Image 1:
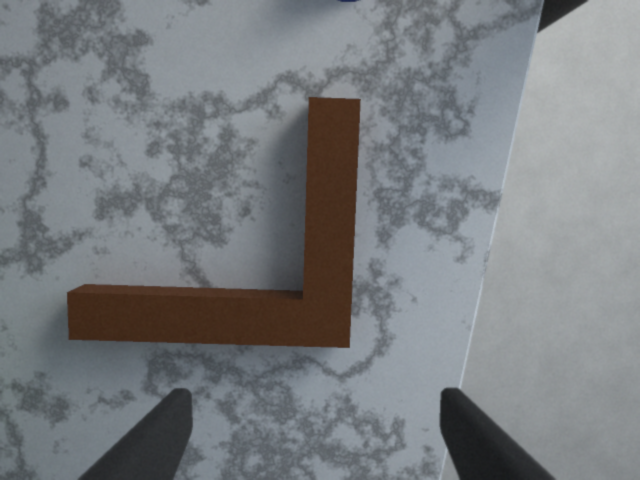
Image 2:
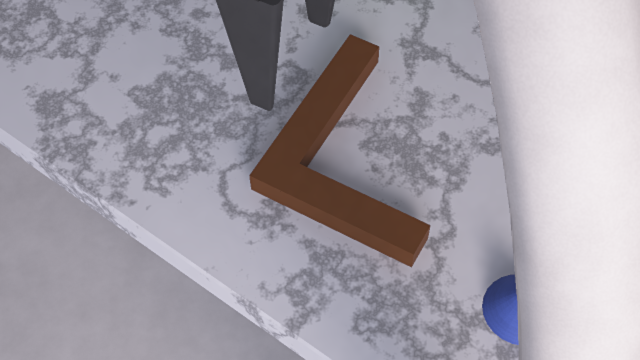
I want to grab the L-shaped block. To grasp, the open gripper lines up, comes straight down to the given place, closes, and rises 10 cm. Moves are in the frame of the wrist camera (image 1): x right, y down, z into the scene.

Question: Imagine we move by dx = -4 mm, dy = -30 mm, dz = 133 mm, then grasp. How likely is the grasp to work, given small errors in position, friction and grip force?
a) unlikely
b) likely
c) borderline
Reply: b

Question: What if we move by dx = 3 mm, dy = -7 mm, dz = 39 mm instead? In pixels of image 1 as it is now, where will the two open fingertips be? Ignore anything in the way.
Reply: (228, 351) and (419, 350)

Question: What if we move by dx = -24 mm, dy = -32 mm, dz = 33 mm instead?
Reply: (149, 284) and (346, 283)
